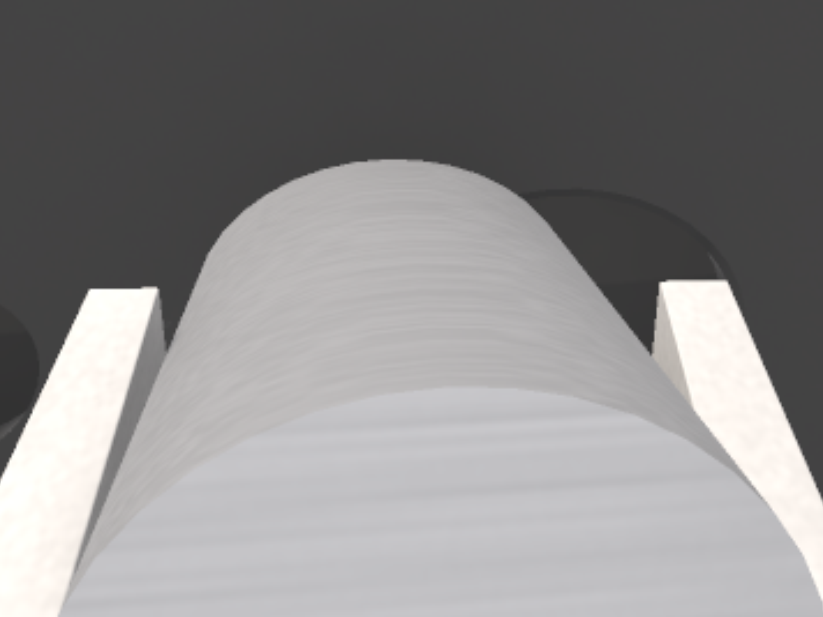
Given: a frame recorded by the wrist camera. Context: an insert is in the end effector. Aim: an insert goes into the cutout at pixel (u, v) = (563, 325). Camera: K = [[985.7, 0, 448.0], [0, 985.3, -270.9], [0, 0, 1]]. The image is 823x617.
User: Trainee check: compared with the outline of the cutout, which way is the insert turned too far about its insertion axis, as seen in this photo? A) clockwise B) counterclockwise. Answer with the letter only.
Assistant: A

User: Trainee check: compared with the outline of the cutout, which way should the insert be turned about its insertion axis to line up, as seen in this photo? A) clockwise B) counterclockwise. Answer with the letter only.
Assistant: B

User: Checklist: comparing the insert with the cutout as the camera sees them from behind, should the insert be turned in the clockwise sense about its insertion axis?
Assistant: No

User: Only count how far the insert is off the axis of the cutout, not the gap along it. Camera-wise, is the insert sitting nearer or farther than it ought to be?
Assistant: nearer

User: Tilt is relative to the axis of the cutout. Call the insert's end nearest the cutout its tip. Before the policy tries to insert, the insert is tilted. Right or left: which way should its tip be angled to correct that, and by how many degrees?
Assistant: Right, 8 degrees

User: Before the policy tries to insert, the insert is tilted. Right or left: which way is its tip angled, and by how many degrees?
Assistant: Left, 8 degrees

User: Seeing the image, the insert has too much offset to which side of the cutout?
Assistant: The left

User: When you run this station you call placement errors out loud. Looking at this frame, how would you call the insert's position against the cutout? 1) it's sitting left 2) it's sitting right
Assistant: 1
